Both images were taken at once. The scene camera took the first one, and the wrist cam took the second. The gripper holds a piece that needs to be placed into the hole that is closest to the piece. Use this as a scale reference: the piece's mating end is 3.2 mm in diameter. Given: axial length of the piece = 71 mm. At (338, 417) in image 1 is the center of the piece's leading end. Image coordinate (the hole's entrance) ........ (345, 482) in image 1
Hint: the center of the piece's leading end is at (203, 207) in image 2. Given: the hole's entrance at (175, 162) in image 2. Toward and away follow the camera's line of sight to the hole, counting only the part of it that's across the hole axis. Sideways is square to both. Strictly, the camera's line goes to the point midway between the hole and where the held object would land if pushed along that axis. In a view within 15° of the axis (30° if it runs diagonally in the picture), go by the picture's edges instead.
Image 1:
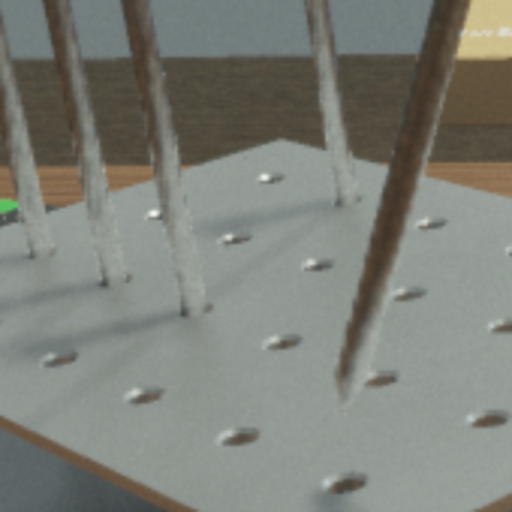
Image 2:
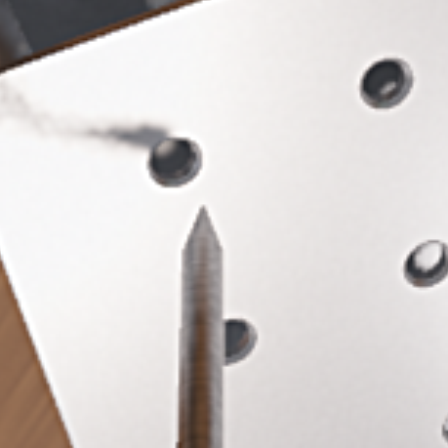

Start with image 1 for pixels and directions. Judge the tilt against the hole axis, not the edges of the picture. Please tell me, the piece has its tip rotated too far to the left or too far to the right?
Too far to the left.
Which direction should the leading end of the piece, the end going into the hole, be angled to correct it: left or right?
right
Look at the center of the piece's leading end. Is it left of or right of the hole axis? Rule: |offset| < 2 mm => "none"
none
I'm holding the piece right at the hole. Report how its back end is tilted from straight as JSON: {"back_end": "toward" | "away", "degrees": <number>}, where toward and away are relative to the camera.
{"back_end": "toward", "degrees": 10.2}
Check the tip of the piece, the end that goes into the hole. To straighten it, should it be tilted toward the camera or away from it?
Toward the camera
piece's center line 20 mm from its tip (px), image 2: (200, 418)
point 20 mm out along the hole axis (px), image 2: (248, 291)
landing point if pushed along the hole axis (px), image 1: (348, 479)
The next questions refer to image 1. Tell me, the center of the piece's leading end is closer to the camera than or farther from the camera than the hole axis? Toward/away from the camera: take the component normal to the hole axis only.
farther
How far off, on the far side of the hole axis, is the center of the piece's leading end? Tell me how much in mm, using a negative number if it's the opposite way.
0.6
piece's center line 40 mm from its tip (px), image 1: (442, 36)
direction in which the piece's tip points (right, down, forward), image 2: [0.01, -0.66, 0.76]
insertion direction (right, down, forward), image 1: [0.08, 0.90, 0.42]
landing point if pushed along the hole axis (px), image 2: (180, 168)
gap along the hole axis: 6.6 mm
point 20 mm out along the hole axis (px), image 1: (313, 290)
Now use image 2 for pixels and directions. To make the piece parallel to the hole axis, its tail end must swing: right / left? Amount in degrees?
right, 21.3 degrees
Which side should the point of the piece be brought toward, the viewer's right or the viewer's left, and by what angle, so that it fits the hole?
The viewer's left, 21.3°
